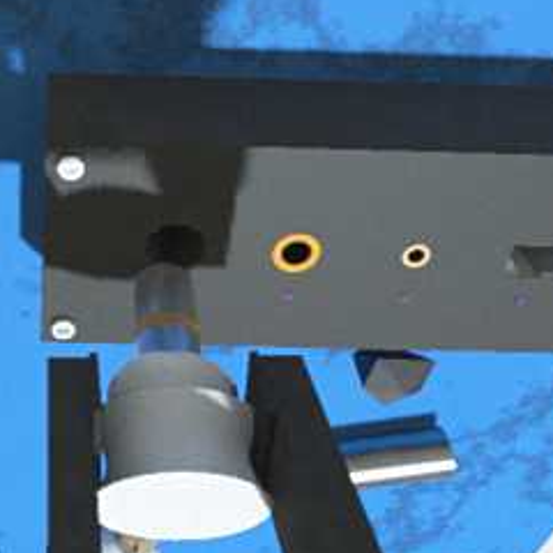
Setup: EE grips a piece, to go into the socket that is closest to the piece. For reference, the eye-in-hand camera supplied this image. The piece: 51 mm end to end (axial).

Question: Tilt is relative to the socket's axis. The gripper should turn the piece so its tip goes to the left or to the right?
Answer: So the tip goes to the left.

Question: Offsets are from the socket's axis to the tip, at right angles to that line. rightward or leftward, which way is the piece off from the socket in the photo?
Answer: leftward

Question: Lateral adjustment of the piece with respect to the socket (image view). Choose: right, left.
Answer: Right

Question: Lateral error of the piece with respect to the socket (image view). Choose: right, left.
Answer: Left

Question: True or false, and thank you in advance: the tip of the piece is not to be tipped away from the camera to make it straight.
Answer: False

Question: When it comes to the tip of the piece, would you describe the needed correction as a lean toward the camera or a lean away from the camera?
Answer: Away

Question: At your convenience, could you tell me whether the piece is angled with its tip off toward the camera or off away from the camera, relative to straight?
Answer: Toward
